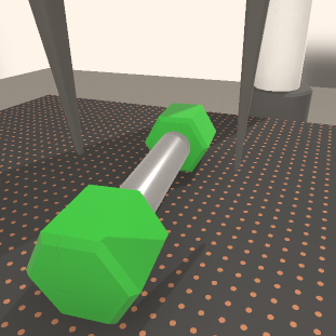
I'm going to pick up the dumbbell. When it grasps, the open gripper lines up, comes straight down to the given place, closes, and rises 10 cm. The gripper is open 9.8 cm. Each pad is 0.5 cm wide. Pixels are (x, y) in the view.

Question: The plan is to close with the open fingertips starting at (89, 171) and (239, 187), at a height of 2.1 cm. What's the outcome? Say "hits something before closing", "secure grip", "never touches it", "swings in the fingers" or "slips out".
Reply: secure grip
